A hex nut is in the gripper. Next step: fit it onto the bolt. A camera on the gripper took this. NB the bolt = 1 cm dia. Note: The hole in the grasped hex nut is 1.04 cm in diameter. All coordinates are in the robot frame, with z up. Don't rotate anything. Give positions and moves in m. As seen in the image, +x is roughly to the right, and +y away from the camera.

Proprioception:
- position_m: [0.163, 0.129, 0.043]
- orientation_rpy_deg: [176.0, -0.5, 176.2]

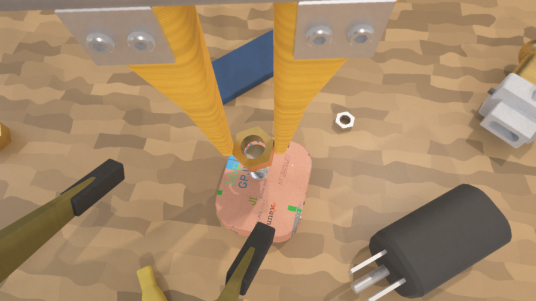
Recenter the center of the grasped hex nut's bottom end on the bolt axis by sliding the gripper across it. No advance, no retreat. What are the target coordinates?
[0.163, 0.129, 0.043]
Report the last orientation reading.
[176.0, -0.5, 176.2]
